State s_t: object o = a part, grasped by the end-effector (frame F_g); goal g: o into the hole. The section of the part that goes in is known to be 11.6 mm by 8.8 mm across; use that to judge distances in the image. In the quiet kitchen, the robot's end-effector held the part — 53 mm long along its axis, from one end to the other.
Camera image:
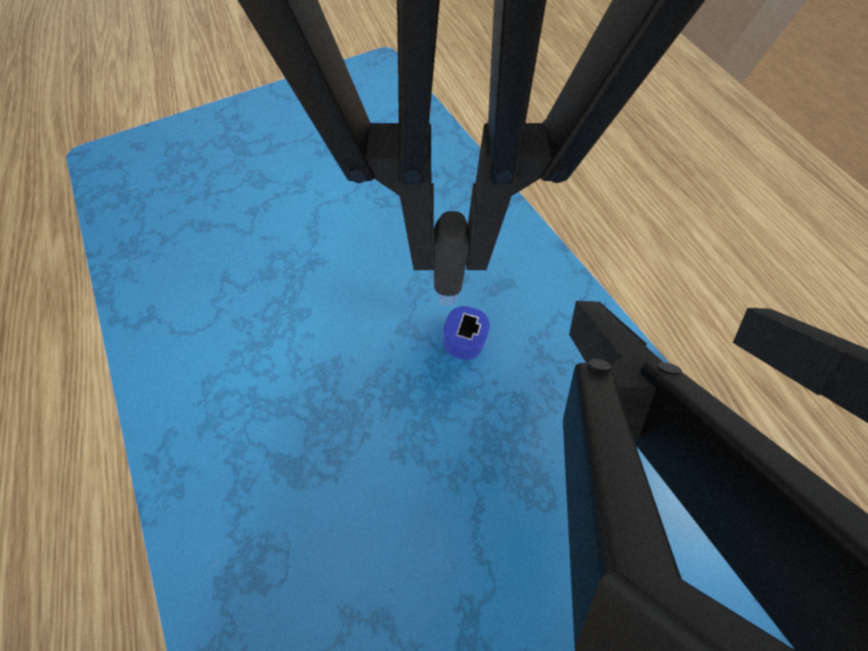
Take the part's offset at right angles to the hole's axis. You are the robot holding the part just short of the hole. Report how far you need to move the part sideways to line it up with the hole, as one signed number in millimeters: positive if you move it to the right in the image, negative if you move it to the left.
+12.7 mm

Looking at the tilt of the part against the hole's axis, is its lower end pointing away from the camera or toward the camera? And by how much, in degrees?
0°

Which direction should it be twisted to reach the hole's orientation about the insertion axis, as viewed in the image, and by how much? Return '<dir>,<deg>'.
clockwise,18

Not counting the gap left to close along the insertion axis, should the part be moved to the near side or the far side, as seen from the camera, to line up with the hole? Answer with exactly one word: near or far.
near

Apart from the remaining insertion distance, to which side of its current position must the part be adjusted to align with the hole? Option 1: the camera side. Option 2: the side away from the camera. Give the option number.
1

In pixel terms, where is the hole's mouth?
[467, 326]

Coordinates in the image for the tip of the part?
[446, 295]

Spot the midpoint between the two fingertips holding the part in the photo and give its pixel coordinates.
[449, 256]

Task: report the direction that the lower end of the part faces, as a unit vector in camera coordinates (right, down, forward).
[-0.01, 0.40, 0.92]

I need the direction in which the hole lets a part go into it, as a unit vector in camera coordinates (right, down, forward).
[0.00, 0.40, 0.92]

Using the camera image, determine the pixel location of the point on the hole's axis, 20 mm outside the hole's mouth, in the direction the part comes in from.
[471, 308]

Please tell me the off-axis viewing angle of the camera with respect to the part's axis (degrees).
29°

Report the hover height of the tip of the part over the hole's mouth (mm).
6.0 mm

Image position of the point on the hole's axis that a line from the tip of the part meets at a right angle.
[468, 321]

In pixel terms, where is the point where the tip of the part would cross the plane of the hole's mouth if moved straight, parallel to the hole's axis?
[446, 300]
